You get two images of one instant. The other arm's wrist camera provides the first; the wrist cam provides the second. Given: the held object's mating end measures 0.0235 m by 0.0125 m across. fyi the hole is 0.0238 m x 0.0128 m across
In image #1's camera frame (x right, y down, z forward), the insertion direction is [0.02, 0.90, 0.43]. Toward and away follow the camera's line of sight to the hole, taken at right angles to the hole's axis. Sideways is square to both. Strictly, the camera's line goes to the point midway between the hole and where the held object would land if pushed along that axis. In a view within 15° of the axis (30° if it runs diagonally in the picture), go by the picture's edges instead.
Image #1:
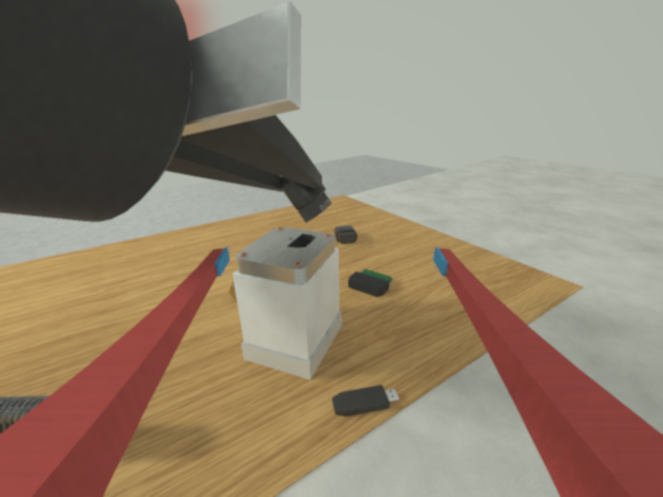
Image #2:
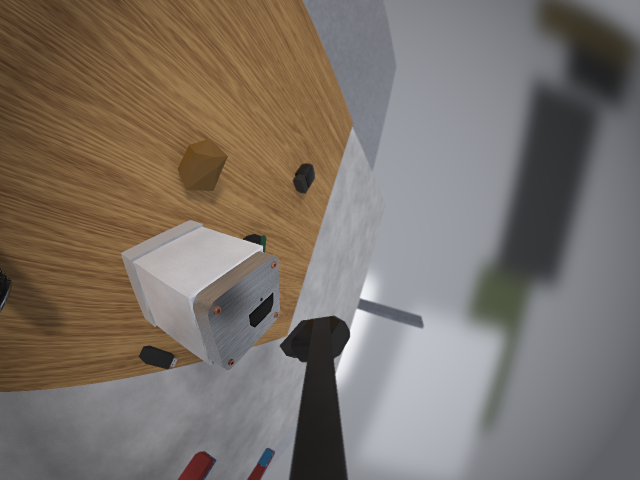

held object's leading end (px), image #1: (320, 212)
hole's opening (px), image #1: (302, 240)
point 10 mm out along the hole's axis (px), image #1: (302, 227)
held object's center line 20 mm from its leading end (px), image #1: (302, 185)
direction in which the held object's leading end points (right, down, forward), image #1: [0.56, 0.80, 0.20]
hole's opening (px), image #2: (262, 311)
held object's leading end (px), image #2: (295, 340)
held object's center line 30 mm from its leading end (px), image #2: (337, 338)
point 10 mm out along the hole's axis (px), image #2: (276, 317)
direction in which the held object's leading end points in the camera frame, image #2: [-0.76, 0.28, 0.58]
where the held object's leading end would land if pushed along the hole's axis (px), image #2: (264, 326)
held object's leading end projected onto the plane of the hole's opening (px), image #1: (321, 243)

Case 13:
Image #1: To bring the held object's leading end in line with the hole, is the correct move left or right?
left

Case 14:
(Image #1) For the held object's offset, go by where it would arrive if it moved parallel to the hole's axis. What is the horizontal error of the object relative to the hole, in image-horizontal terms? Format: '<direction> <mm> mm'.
right 12.3 mm

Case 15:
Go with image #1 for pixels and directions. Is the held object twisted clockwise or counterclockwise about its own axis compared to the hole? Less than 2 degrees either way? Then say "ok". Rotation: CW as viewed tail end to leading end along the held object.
ok

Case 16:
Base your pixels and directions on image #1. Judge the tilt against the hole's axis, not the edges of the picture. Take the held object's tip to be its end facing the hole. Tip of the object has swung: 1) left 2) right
2

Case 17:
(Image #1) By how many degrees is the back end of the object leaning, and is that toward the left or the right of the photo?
32°, toward the left.

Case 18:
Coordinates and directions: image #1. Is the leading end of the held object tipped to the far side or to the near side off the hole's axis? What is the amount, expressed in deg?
near side, 14 degrees

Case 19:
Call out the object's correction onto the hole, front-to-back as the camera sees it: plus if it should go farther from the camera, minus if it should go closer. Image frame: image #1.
+5.3 mm

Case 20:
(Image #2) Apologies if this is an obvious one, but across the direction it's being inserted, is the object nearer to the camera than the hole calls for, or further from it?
further

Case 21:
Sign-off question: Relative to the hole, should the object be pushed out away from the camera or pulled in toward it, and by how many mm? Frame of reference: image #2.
In toward the camera, 10.8 mm
